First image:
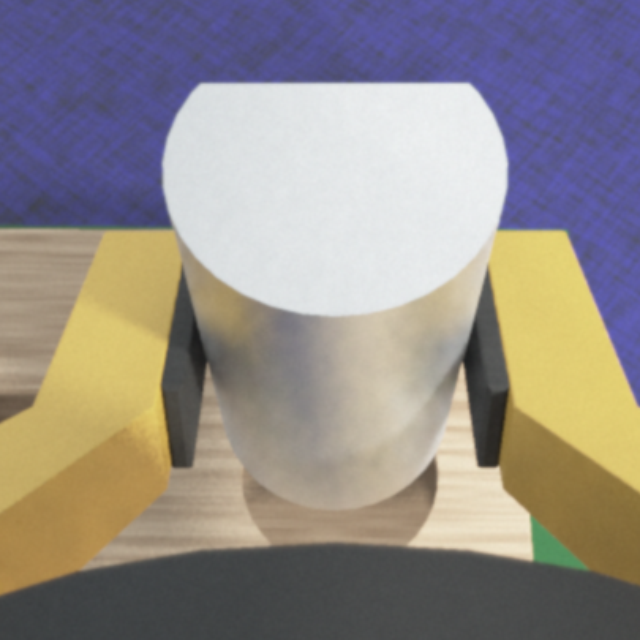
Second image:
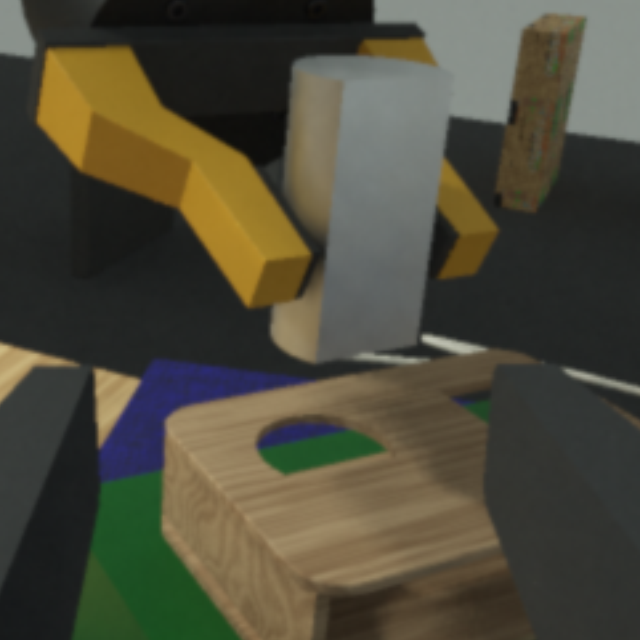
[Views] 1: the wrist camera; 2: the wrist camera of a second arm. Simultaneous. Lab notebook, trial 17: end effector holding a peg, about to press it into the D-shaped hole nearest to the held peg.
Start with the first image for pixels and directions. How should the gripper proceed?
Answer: Shift the peg 0.7 mm right and 1.1 mm toward the camera. Then push it straight in.
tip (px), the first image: (335, 398)
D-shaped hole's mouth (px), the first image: (339, 471)
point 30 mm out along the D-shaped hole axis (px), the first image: (340, 393)
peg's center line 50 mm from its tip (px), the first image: (335, 180)
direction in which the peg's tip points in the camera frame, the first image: [0.00, 0.48, 0.88]
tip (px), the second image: (343, 337)
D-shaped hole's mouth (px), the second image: (325, 448)
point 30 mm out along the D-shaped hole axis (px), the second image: (339, 316)
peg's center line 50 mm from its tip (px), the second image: (371, 84)
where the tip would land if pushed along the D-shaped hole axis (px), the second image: (330, 449)
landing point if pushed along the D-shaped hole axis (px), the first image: (335, 464)

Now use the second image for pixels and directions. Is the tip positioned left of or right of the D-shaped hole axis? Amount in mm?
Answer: right, 1.2 mm
